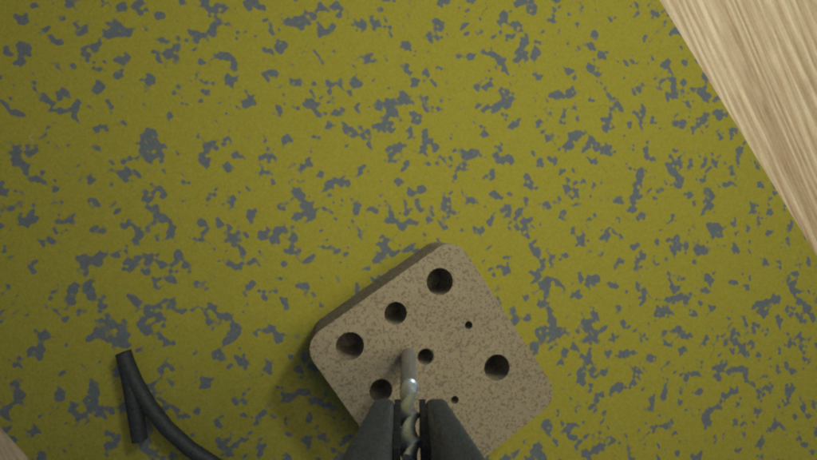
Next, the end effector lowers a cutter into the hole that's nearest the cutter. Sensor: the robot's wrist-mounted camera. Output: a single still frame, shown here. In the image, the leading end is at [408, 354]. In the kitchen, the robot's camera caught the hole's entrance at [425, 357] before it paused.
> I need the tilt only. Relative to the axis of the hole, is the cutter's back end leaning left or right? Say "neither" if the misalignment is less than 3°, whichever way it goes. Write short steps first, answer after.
Leading end at [408, 354]
50 mm back along its center line: [409, 404]
If it were straight, that would be at [438, 403]
The difference has a component of 28.4 px left
At about 3.29 px/mm, that's 28.4 / 3.29 = 8.6 mm
Its back end leans asin(8.6 / 50) = 10° that way, so its leading end points right
=> Left

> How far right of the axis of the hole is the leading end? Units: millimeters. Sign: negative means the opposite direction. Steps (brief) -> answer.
Leading end at [408, 354], hole at [425, 357]
Gap along the axis ≈ 1.5 mm
Pushed straight in, it lands at [407, 353]
Its miss has a component of 18.0 px left
Scale that way ≈ 2.35 px/mm
Offset = 18.0 / 2.35 = 7.7 mm
=> -7.7

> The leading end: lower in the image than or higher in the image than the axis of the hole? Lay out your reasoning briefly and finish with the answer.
Leading end at [408, 354], hole at [425, 357]
Gap along the axis ≈ 1.5 mm
Pushed straight in, it lands at [407, 353]
Its miss has a component of 4.3 px up in the image
Scale that way ≈ 2.4 px/mm
Offset = 4.3 / 2.4 = 1.8 mm
=> Higher
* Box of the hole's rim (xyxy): [417, 349, 433, 365]
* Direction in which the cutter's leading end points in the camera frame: [0.00, 0.00, 1.00]
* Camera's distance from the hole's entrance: 18.9 cm
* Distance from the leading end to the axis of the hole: 7.9 mm
